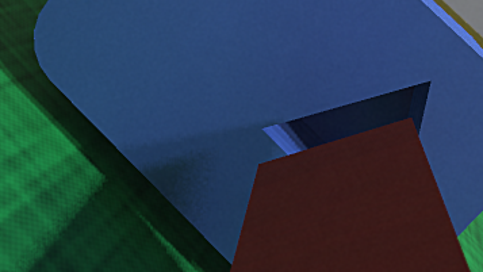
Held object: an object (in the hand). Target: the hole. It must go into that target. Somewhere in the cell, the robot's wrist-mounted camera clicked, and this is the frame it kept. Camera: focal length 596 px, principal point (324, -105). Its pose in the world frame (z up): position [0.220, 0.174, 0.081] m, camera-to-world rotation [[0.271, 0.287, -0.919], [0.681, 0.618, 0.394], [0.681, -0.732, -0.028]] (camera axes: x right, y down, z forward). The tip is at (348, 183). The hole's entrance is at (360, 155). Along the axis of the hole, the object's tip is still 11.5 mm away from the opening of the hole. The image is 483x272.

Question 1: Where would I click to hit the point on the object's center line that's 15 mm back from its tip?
(351, 227)

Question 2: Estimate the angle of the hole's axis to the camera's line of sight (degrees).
21.7

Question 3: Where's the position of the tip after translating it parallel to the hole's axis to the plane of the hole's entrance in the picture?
(350, 158)

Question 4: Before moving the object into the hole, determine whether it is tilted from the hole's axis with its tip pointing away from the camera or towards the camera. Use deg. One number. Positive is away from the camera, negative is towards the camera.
-1.1

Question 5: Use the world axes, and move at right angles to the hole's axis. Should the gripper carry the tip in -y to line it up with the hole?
no

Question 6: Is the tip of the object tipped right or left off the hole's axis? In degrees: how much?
4.0° left

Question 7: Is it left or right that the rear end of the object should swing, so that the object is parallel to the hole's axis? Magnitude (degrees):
4.0° left

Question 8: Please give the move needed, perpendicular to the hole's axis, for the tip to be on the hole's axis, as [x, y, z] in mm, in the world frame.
[0.5, 0.9, 2.1]

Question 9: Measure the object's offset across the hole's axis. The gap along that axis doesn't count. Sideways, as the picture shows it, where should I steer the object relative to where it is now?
Further right

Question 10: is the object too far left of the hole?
yes

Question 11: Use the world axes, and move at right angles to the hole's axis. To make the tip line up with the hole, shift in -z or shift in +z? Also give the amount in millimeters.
2.1 mm +z

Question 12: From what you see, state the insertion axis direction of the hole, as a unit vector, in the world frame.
[-0.89, 0.46, 0.00]
